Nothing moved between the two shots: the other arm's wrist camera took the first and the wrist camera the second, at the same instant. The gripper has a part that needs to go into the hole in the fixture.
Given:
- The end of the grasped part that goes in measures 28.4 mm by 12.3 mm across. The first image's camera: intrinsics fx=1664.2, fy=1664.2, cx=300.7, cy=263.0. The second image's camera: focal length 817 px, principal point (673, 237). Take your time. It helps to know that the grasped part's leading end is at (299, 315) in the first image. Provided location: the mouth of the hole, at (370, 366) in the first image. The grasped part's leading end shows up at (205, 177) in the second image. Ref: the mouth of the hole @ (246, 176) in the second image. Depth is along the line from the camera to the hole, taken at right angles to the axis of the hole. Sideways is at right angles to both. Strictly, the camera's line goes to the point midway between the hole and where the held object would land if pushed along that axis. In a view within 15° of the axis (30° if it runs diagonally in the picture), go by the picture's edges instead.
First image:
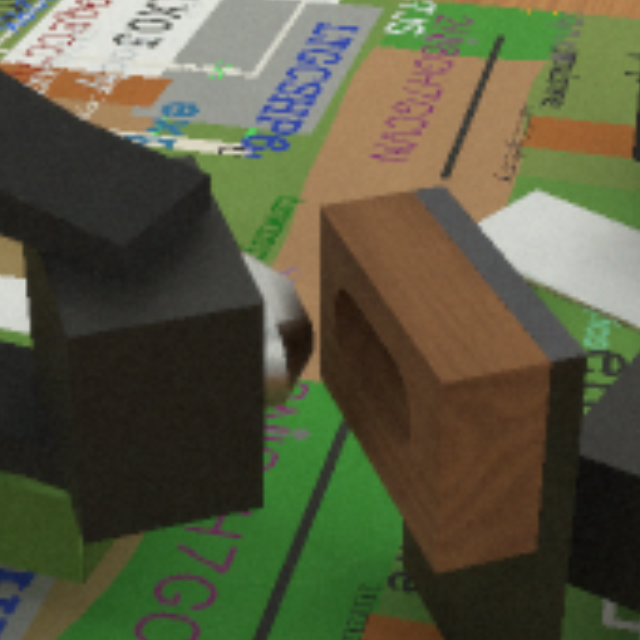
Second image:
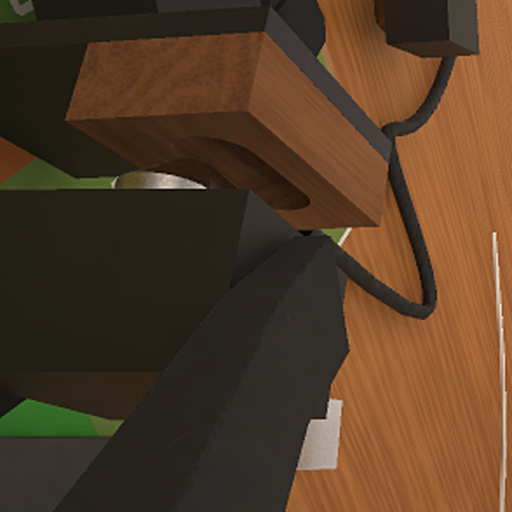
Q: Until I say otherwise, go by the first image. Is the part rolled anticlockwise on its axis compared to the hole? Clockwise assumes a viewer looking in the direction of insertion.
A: no
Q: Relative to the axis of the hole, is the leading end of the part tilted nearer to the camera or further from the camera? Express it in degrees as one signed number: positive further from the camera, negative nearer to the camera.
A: 0
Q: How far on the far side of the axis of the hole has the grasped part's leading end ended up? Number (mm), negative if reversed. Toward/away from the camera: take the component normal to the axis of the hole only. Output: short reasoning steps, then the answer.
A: The first image: leading end at (299, 315), hole at (370, 366)
The second image: leading end at (205, 177), hole at (246, 176)
Let g be the gap along the axis, d the offset away from the first image's camera, and s the offset downward in the first image
s ≈ -8.4 mm
In the first image it looks 8.1 mm out along the axis: 0.96 g + 0.29 d + 0.01 s = 8.1
In the second image it looks -5.4 mm across the axis (right is positive): -0.94 d - 0.33 s = -5.4
Solving: g = 5.9 mm, d = 8.7 mm
Answer: +8.7
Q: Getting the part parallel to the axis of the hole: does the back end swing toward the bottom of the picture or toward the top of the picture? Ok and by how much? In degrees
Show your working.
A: Leading end at (299, 315)
30 mm back along its center line: (81, 354)
If it were straight, that would be at (81, 355)
The difference has a component of 1.4 px toward the top of the picture
At about 7.65 px/mm, that's 1.4 / 7.65 = 0.2 mm
Its back end leans asin(0.2 / 30) = 0° that way
Answer: 0 degrees
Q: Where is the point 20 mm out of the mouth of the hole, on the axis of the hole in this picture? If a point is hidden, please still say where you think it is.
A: (223, 395)
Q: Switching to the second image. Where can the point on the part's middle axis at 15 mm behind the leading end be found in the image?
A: (184, 269)
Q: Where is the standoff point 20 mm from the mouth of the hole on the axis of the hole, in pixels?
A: (222, 288)
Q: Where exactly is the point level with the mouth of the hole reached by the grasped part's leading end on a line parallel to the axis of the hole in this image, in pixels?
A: (213, 143)
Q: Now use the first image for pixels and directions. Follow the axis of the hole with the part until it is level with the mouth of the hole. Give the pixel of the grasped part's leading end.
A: (340, 308)
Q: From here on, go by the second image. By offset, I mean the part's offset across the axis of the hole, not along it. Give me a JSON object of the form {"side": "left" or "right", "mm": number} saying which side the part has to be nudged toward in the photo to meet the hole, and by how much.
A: {"side": "right", "mm": 5.6}
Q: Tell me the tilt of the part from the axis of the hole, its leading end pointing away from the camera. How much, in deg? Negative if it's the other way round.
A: 0
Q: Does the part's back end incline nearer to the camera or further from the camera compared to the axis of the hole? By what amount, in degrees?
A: 0 degrees
